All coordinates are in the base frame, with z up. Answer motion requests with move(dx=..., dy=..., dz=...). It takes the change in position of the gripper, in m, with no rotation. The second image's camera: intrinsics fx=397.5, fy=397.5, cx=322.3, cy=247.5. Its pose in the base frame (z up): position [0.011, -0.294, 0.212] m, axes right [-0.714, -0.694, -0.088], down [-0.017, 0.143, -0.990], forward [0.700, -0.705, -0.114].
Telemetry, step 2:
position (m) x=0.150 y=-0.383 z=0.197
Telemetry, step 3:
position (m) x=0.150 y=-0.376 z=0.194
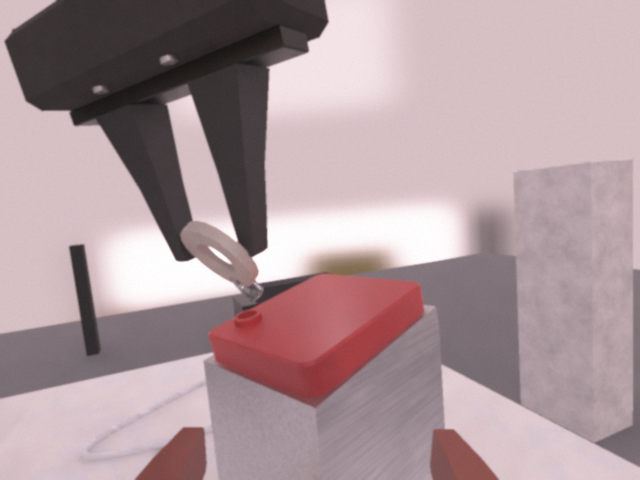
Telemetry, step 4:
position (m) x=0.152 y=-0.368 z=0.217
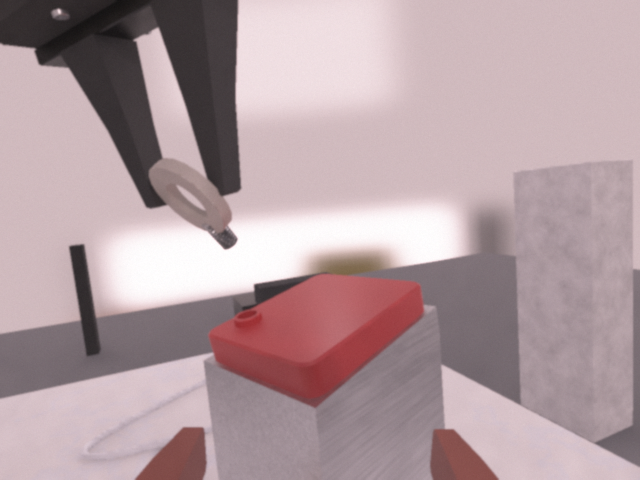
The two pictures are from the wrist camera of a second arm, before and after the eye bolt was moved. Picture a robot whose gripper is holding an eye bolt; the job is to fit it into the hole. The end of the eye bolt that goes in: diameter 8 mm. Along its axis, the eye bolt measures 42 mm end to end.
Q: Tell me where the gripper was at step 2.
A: x=0.150 y=-0.383 z=0.197

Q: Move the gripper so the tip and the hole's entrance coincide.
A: move(dx=0.000, dy=-0.004, dz=-0.031)
